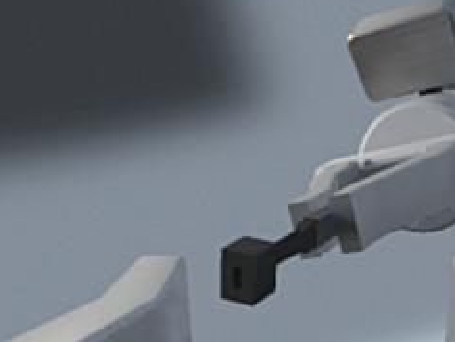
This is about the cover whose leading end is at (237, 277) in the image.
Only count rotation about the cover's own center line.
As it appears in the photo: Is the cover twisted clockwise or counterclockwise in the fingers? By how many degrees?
20 deg clockwise
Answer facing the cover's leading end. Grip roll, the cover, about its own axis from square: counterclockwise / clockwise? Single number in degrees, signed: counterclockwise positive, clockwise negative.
-20
